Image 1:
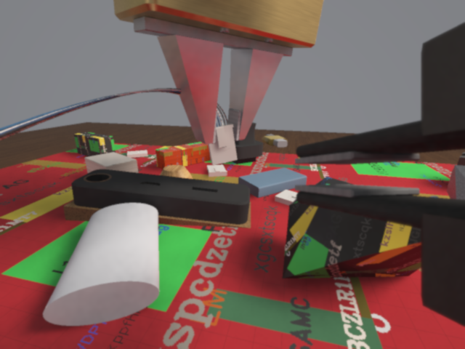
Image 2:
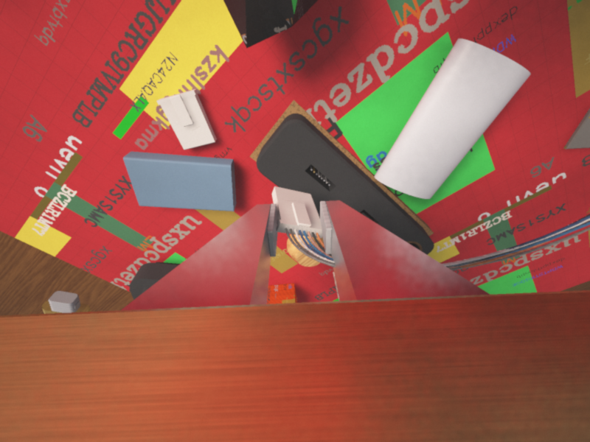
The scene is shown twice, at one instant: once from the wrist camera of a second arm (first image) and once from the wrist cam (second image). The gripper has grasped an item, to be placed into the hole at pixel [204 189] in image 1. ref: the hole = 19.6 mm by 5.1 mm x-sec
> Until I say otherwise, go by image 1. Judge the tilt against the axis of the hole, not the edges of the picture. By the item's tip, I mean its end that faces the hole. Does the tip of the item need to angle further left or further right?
Further left

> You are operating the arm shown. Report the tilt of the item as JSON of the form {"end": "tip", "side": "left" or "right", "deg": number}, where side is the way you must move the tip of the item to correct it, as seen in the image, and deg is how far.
{"end": "tip", "side": "left", "deg": 14}

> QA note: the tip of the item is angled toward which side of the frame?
Right

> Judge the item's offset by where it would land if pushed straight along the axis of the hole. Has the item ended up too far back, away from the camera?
Yes

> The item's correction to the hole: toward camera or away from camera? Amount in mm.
Toward camera, 8.2 mm.

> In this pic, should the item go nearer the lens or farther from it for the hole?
Nearer

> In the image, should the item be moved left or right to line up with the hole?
Left

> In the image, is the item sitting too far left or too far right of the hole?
Right
